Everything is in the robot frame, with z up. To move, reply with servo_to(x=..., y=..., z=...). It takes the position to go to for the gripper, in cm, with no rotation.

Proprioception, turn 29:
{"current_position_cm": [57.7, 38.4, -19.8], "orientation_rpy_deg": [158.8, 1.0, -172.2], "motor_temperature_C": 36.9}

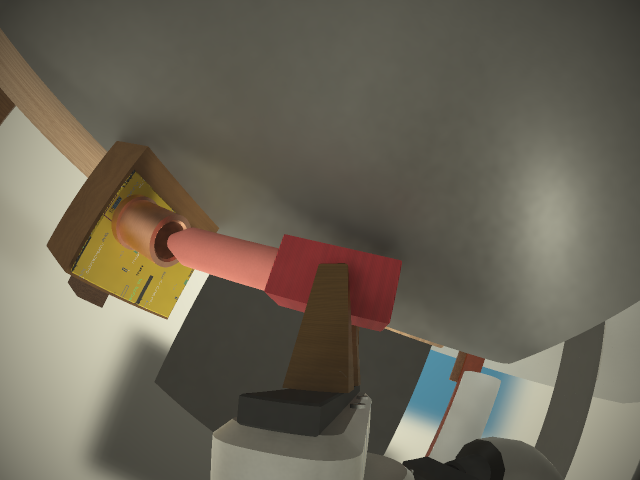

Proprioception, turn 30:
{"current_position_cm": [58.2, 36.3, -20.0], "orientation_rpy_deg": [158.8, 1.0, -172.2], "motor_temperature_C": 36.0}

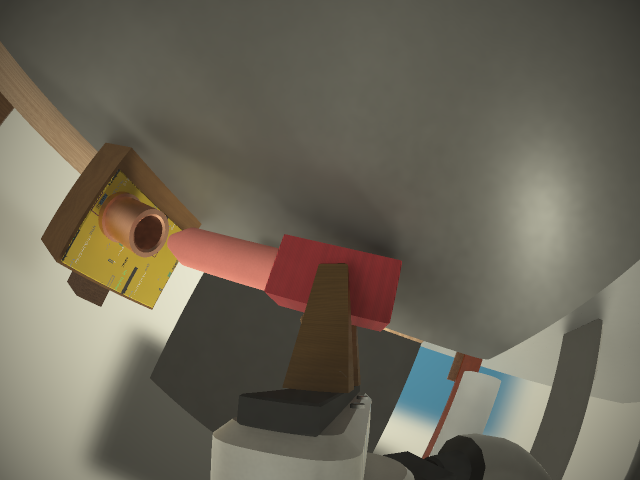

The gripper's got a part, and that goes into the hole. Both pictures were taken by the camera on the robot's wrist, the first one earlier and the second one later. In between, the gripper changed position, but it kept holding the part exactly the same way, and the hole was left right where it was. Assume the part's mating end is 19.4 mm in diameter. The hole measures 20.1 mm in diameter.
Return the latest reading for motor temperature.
36.0 C

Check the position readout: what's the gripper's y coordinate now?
36.3 cm
